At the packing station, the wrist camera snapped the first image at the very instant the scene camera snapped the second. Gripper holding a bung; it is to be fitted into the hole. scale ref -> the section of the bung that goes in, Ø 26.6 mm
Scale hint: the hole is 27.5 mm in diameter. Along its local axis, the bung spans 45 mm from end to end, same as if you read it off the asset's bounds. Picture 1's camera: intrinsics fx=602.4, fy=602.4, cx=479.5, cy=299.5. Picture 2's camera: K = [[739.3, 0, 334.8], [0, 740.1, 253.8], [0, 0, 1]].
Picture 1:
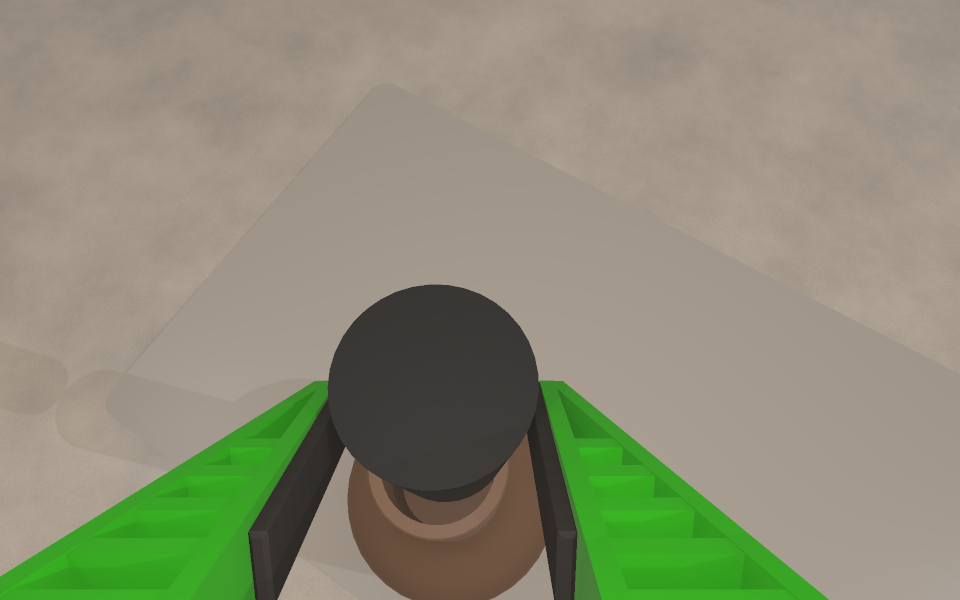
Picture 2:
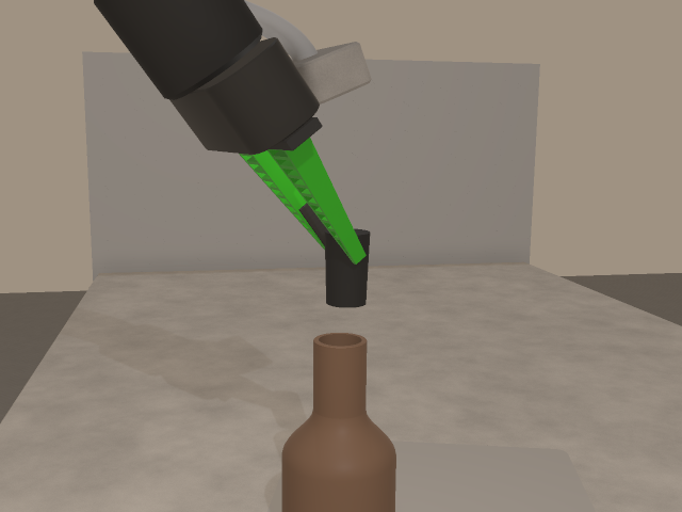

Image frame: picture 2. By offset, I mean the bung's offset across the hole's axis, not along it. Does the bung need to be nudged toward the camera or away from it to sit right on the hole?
Away from it
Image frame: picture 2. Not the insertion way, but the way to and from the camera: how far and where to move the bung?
1.7 mm farther from the camera
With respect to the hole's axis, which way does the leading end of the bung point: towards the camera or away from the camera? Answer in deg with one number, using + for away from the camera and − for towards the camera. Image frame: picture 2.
1
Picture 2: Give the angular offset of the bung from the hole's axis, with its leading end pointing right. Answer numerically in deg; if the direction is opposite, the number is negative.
0
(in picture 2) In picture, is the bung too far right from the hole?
Yes
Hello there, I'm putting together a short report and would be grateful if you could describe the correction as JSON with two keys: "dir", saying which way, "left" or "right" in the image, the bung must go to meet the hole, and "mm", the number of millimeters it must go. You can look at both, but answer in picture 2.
{"dir": "left", "mm": 3.5}
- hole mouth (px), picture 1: [438, 463]
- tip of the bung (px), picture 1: [446, 437]
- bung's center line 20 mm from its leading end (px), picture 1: [441, 417]
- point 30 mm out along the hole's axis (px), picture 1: [428, 444]
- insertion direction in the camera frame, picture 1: [0.00, 0.38, 0.93]
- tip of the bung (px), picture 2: [346, 302]
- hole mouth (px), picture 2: [340, 339]
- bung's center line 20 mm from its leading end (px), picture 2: [346, 271]
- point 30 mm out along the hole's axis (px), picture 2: [340, 293]
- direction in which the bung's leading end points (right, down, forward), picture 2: [-0.02, 0.98, 0.18]
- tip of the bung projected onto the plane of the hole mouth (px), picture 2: [345, 340]
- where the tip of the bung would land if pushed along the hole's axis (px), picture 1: [451, 454]
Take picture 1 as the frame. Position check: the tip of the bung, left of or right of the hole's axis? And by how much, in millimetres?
3.1 mm right
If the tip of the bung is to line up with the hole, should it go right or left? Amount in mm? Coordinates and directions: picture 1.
3.1 mm left
